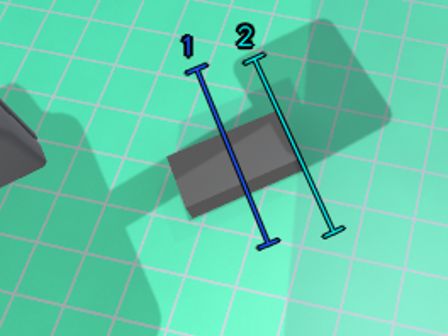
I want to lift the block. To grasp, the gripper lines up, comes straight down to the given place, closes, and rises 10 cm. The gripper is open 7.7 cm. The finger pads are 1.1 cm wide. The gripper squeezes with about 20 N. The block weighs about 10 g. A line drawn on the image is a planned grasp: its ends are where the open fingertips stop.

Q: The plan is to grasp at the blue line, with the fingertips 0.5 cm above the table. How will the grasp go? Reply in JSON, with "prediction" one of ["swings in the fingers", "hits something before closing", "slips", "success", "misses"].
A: {"prediction": "success"}
